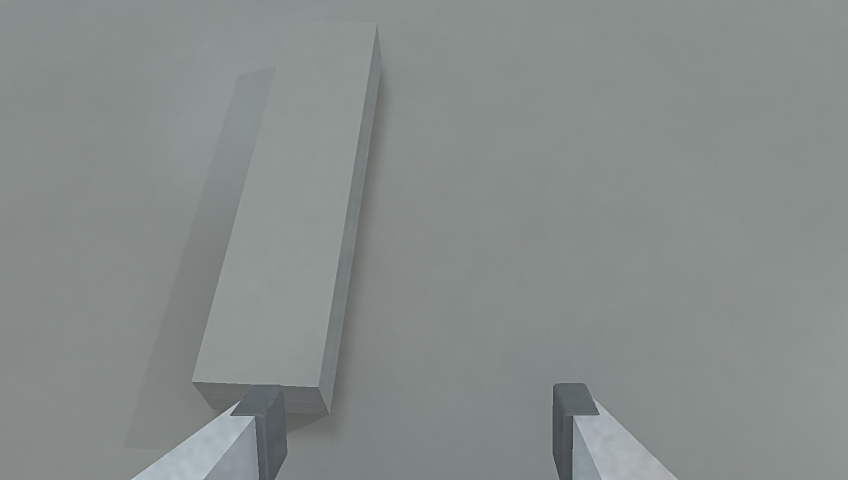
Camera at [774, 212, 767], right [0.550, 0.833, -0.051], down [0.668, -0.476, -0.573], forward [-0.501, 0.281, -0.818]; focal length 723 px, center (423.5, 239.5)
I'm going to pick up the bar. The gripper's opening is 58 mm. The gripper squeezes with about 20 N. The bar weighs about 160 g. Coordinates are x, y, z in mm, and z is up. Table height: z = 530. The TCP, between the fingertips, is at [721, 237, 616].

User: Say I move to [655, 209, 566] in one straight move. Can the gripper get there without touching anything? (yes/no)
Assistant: yes

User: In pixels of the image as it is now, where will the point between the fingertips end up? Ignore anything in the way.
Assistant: [235, 362]

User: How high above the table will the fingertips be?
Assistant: 36 mm

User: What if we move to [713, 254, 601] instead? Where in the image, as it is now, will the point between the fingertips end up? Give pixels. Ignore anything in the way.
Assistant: [464, 380]

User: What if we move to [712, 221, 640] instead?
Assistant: [316, 382]
